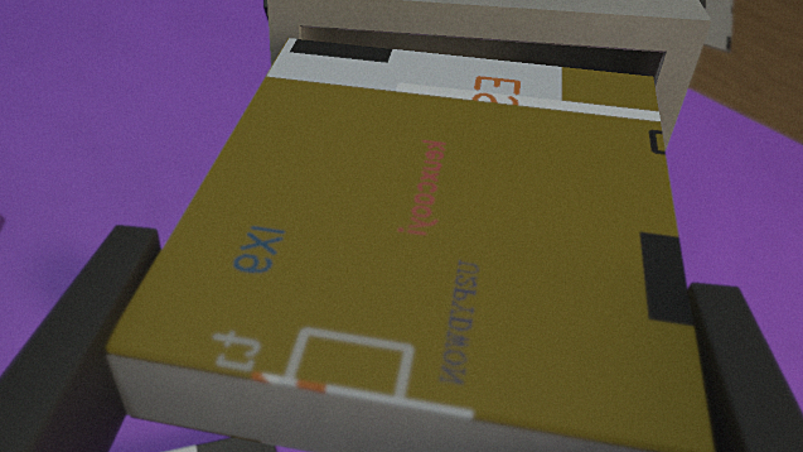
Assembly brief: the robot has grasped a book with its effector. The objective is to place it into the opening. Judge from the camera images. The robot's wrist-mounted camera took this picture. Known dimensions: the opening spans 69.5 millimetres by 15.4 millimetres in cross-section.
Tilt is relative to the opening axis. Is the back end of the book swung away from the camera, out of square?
Yes
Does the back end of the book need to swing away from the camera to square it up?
No
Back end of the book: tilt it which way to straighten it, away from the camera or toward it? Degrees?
Toward the camera, 4°
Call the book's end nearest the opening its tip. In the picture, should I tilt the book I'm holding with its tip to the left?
Yes
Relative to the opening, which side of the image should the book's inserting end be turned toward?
Left
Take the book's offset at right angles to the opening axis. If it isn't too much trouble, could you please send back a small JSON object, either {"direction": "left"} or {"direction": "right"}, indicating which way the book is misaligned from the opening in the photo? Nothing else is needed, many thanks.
{"direction": "left"}
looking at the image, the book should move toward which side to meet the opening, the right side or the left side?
the right side
